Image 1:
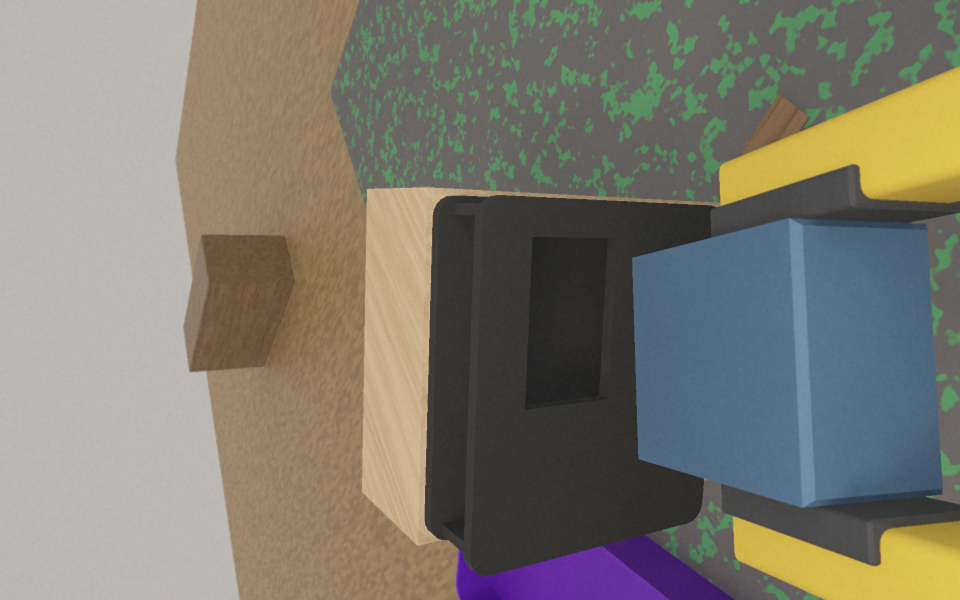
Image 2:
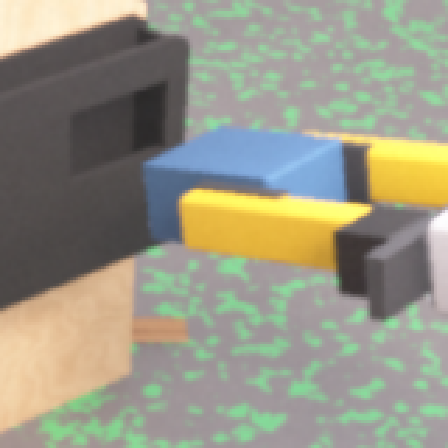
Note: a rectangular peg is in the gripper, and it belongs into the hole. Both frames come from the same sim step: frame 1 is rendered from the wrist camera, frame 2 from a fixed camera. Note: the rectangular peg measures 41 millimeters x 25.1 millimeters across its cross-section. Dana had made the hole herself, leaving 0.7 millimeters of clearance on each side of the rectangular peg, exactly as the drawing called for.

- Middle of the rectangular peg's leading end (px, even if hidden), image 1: (685, 356)
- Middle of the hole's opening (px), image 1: (572, 322)
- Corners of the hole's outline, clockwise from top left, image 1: (532, 236), (617, 238), (608, 398), (524, 409)
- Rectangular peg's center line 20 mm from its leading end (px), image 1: (746, 357)
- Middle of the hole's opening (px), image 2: (118, 131)
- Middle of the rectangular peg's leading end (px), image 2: (183, 181)
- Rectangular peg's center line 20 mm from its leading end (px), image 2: (233, 187)
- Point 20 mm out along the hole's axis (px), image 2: (157, 154)
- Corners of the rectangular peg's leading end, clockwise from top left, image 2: (142, 166), (215, 130), (222, 195), (151, 233)
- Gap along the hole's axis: 35 mm
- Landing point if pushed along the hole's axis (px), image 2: (113, 141)
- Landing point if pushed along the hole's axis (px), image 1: (580, 329)
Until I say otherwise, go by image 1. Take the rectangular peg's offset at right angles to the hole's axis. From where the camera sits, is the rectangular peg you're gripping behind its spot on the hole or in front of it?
Behind
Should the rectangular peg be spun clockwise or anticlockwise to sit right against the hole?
anticlockwise
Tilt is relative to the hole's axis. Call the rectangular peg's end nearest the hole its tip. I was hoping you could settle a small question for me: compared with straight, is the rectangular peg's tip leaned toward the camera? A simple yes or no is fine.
No
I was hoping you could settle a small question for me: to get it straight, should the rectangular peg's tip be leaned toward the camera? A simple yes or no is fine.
Yes
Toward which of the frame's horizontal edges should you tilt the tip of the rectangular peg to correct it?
Toward the top edge
